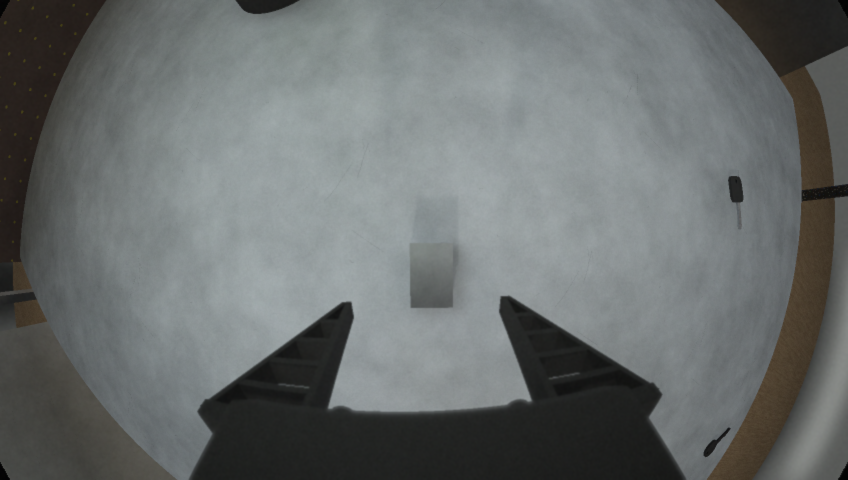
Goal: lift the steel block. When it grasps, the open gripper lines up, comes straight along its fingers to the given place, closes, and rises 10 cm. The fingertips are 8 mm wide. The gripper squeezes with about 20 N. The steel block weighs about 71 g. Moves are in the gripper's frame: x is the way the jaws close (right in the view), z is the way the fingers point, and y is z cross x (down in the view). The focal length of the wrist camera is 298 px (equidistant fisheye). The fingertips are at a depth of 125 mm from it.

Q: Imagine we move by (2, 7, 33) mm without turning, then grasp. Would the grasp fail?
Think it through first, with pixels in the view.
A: Open fingertips: (371, 287) and (488, 283)
Their height above the table: 7 mm
Way in: clear.
The fingers overlap it by 7 mm from their tips.
Width at the pads: 22 mm
Once gripped, the pads press on it head-on.
Weight: about 71 g
Center of mass: (431, 274)
The pads can hold that.
Answer: No

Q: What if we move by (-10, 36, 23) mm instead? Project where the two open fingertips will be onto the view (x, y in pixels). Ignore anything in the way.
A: (353, 339) and (467, 337)

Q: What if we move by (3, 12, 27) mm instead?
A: (371, 300) and (491, 295)

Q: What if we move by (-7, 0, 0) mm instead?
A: (337, 309) and (483, 305)
